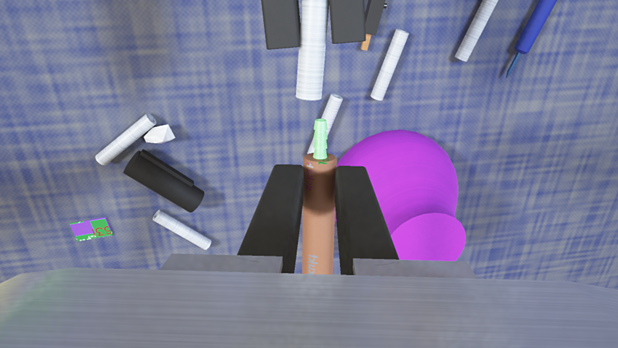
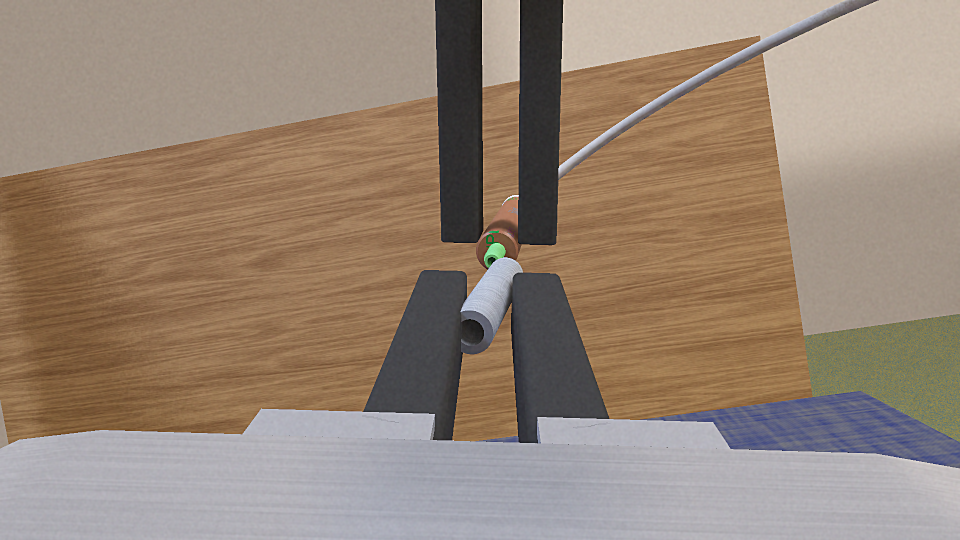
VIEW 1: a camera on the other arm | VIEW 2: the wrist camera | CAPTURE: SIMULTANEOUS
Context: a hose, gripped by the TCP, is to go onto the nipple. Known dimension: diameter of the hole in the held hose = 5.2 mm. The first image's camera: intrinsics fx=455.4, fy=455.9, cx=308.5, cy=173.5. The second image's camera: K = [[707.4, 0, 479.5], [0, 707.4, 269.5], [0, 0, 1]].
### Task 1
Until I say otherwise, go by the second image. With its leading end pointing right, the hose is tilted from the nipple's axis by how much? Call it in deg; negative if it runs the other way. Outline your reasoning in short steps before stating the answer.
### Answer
Leading end at (506, 274)
30 mm back along its center line: (485, 307)
If it were straight, that would be at (493, 306)
The difference has a component of 8.5 px left
At about 4.73 px/mm, that's 8.5 / 4.73 = 1.8 mm
Its back end leans asin(1.8 / 30) = 3° that way, so its leading end points right
Answer: 3

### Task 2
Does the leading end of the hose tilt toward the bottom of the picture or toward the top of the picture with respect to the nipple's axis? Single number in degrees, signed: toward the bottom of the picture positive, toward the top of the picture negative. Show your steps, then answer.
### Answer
Leading end at (506, 274)
30 mm back along its center line: (485, 307)
If it were straight, that would be at (493, 306)
The difference has a component of 1.5 px toward the bottom of the picture
At about 4.58 px/mm, that's 1.5 / 4.58 = 0.3 mm
Its back end leans asin(0.3 / 30) = 1° that way, so its leading end points toward the top of the picture
Answer: -1

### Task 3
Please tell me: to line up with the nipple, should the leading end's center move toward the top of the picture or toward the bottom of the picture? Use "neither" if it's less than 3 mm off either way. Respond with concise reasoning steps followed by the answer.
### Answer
Leading end at (506, 274), nipple at (491, 261)
Gap along the axis ≈ 7.2 mm
Pushed straight on, it lands at (508, 268)
Its miss has a component of 6.0 px toward the bottom of the picture
Scale that way ≈ 3.74 px/mm
Offset = 6.0 / 3.74 = 1.6 mm
Answer: neither
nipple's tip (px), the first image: (320, 120)
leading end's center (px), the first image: (308, 97)
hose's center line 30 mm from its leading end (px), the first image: (315, 3)
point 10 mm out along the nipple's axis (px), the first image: (321, 90)
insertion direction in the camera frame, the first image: [-0.01, 0.93, 0.36]
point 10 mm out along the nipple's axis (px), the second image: (487, 270)
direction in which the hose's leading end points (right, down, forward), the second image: [0.18, -0.23, 0.96]
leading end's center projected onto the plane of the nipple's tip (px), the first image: (308, 118)

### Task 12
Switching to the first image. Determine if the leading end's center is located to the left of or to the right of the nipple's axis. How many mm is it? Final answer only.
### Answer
left, 4.3 mm

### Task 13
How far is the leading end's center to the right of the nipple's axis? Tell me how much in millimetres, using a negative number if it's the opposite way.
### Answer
-4.3
